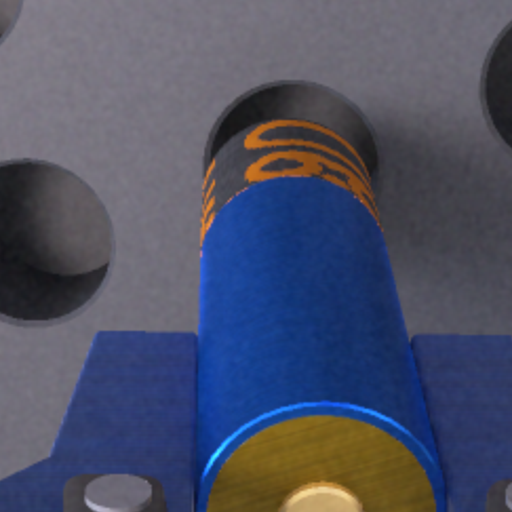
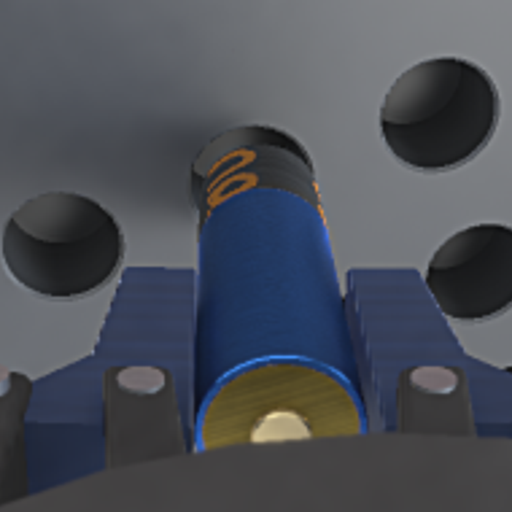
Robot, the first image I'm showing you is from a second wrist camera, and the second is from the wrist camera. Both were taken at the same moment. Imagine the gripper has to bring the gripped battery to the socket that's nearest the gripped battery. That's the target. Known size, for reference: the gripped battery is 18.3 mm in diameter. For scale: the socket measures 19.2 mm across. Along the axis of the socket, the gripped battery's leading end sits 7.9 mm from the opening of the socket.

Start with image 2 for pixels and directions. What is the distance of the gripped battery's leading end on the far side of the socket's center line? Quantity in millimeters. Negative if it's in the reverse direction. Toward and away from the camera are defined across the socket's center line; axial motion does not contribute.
-1.1
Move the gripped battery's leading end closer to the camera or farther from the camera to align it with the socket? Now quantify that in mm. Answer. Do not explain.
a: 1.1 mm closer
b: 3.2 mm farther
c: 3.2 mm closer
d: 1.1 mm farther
d
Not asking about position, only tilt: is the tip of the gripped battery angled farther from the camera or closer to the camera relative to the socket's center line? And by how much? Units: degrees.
farther, 7.7°
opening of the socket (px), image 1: (293, 168)
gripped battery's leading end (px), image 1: (286, 197)
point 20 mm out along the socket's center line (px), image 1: (277, 216)
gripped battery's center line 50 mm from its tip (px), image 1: (310, 418)
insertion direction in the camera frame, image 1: [0.13, -0.21, 0.97]
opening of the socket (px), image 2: (250, 183)
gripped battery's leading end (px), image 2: (259, 199)
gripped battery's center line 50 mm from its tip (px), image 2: (274, 362)
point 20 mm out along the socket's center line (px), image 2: (271, 245)
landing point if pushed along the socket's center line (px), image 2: (251, 176)
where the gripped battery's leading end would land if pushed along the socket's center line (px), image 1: (292, 179)
